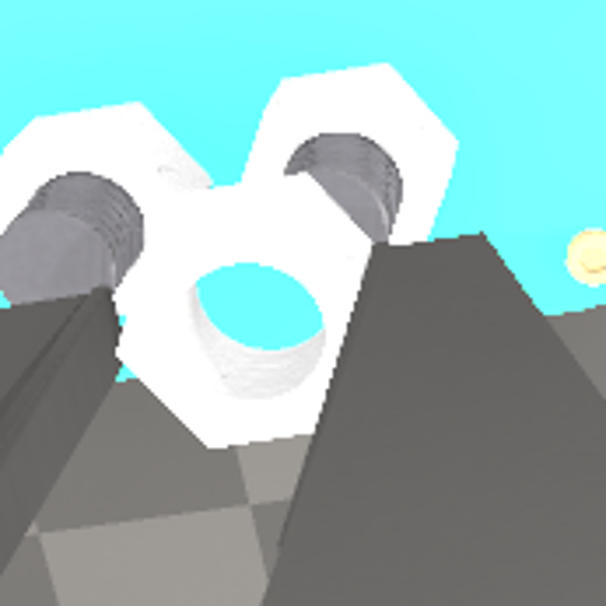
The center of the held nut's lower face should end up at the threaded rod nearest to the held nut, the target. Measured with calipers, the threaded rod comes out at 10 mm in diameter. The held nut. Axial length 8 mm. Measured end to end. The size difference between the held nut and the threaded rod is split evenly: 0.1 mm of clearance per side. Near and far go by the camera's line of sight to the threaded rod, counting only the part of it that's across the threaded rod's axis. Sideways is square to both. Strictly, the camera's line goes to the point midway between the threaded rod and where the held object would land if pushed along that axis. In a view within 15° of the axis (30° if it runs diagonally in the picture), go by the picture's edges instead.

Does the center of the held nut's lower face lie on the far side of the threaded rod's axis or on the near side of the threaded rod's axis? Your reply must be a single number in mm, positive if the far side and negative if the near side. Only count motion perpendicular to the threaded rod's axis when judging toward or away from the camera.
1.4
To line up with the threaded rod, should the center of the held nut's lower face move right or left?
right
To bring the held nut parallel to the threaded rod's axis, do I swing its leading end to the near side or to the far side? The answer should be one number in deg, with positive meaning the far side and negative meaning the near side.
-1
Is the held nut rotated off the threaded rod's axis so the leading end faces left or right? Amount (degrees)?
1° left
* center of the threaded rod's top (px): [326, 227]
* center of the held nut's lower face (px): [268, 285]
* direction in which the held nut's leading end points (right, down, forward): [-0.05, -0.31, 0.95]
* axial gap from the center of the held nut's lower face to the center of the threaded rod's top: 11.0 mm
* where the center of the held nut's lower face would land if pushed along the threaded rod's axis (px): [292, 231]
